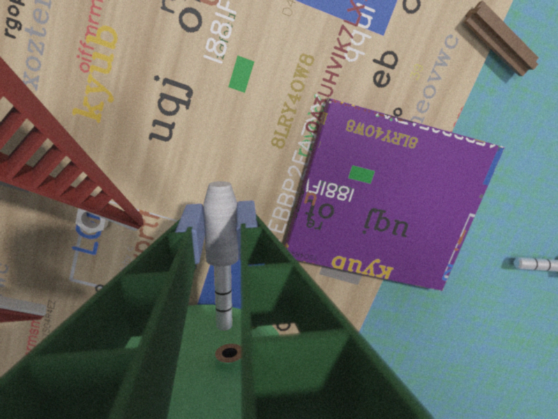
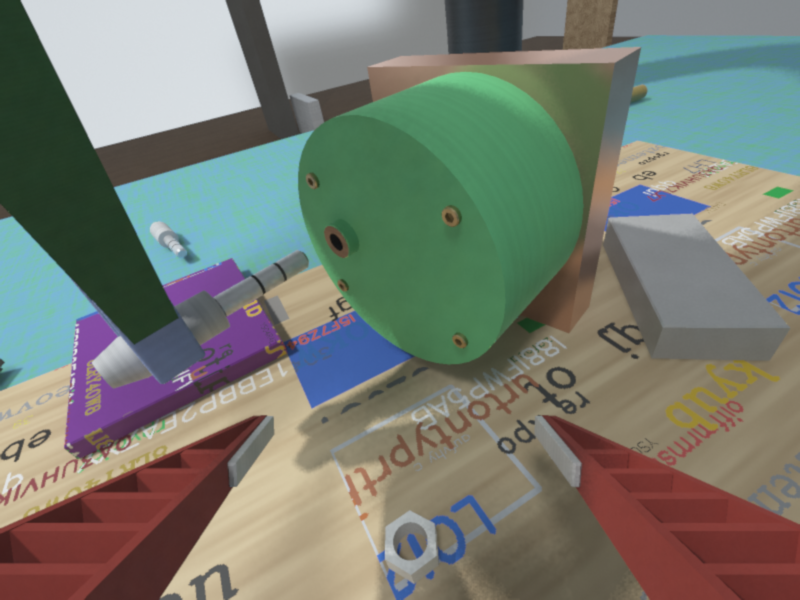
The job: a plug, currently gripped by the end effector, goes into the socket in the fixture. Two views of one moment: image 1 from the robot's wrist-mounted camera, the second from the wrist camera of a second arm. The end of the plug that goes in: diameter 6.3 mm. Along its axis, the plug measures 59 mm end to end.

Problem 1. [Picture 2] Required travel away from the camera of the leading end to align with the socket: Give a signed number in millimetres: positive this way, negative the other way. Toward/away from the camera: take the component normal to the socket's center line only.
2
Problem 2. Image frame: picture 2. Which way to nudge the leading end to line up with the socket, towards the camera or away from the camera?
away
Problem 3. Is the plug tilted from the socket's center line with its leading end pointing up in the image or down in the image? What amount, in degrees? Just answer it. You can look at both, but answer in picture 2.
1° down
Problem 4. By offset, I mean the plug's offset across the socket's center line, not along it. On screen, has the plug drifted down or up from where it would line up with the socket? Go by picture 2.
Up
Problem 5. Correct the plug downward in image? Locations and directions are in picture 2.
Yes
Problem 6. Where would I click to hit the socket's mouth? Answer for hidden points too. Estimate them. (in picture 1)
[229, 352]
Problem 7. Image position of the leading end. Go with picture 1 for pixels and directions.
[224, 327]
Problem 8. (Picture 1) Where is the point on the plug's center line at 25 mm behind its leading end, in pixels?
[222, 271]
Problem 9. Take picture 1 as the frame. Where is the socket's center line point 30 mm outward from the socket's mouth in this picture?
[225, 288]
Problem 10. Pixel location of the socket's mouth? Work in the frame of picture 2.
[336, 242]
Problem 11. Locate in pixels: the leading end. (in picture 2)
[304, 257]
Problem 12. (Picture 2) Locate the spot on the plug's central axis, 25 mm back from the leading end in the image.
[232, 299]
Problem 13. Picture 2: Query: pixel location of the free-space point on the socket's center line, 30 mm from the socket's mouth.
[261, 288]
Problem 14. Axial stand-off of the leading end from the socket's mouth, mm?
14 mm
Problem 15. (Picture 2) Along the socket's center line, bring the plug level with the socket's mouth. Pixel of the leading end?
[337, 237]
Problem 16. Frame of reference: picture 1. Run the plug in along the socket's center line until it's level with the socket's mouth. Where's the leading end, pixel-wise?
[226, 356]
